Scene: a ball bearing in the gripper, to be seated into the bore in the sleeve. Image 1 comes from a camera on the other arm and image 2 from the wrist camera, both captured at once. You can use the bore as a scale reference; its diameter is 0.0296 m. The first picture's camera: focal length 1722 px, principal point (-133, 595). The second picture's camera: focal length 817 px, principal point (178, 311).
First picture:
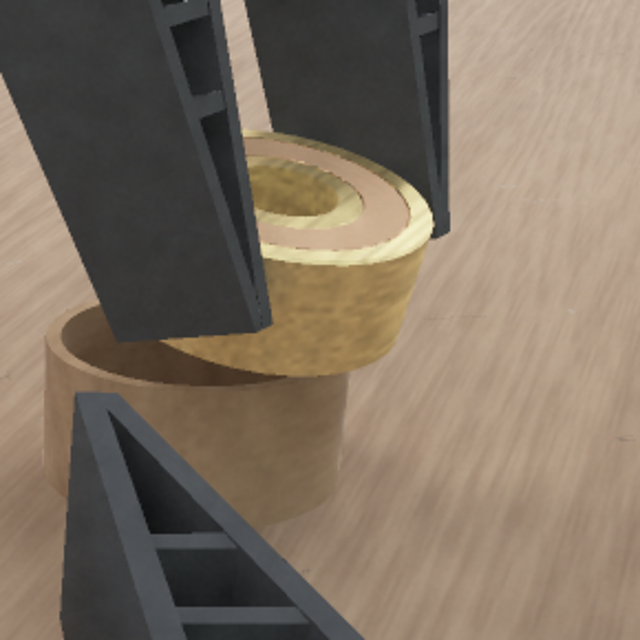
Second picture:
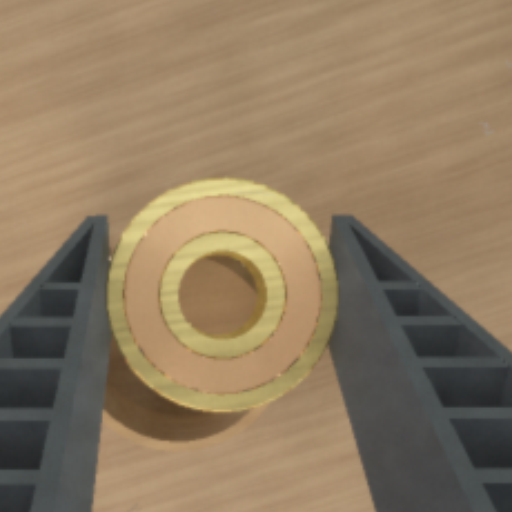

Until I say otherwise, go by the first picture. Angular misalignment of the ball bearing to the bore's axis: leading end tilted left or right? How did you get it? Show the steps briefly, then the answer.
Leading end at (253, 300)
10 mm back along its center line: (276, 208)
If it were straight, that would be at (260, 201)
The difference has a component of 16.2 px right
At about 10.5 px/mm, that's 16.2 / 10.5 = 1.5 mm
Its back end leans asin(1.5 / 10) = 9° that way, so its leading end points left
=> Left
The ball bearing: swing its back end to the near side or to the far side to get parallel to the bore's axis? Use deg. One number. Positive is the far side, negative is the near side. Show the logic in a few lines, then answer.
If it were straight, the ball bearing would be seen about 72° from end-on
It's seen about 64° from end-on
Its back end leans 72 - 64 = 8° to the near side, so its leading end points to the far side
=> 8
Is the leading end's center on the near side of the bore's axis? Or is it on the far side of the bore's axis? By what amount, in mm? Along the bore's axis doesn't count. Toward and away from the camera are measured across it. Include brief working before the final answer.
The first picture: leading end at (253, 300), bore at (197, 336)
The second picture: leading end at (217, 294), bore at (176, 350)
Let g be the gap along the axis, d the offset away from the first picture's camera, and s the offset to the right in the first picture
s ≈ 5.5 mm
In the first picture it looks 3.8 mm out along the axis: 0.94 g + 0.34 d - 0.01 s = 3.8
In the second picture it looks 4.7 mm across the axis (right is positive): -0.77 d - 0.63 s = 4.7
Solving: g = 7.9 mm, d = -10.6 mm
=> Near side, 10.6 mm
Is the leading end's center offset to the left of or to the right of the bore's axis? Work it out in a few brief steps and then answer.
Leading end at (253, 300), bore at (197, 336)
Gap along the axis ≈ 7.9 mm
Pushed straight in, it lands at (247, 373)
Its miss has a component of 52.7 px right
Scale that way ≈ 9.63 px/mm
Offset = 52.7 / 9.63 = 5.5 mm
=> Right
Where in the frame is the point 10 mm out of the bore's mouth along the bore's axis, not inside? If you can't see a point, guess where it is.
(202, 246)
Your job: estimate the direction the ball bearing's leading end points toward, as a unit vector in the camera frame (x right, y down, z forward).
[-0.09, 0.78, 0.62]
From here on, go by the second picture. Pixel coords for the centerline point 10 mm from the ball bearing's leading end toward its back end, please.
(221, 295)
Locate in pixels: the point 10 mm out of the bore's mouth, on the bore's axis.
(174, 370)
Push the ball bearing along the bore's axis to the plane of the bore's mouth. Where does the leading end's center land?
(216, 283)
